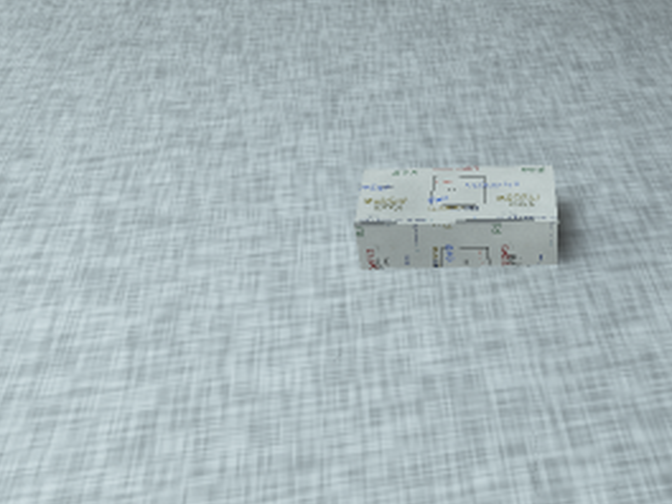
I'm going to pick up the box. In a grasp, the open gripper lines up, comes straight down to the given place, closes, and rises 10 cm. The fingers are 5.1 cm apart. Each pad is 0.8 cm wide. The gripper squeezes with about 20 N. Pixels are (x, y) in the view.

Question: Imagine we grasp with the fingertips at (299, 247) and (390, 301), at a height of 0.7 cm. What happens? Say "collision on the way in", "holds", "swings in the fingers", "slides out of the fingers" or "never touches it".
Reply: never touches it
